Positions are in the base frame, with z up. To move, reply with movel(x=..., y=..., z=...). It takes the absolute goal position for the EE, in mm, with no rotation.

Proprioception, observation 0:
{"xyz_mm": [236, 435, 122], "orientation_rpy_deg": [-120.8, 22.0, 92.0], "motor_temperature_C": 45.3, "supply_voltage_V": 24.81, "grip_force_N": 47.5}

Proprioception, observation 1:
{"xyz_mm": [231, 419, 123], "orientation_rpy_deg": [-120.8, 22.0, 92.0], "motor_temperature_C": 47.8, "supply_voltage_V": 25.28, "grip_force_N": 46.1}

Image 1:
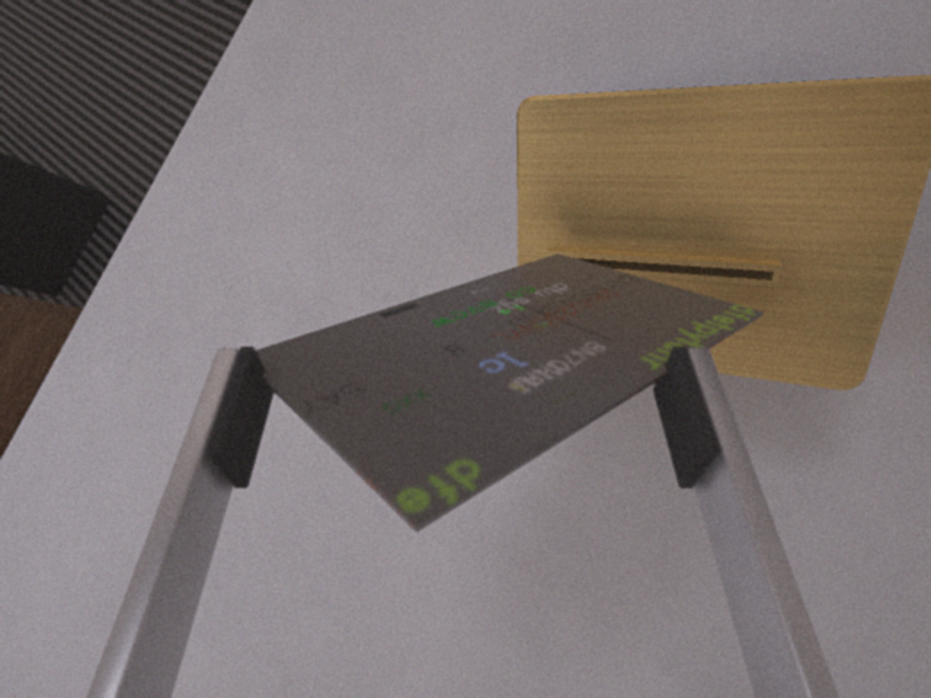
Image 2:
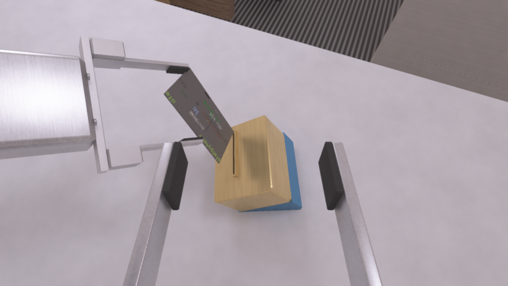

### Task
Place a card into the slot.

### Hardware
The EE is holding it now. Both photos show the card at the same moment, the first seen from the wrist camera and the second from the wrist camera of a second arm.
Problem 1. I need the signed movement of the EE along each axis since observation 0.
[-5, -16, 1]
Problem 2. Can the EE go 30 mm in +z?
movel(x=231, y=419, z=153)
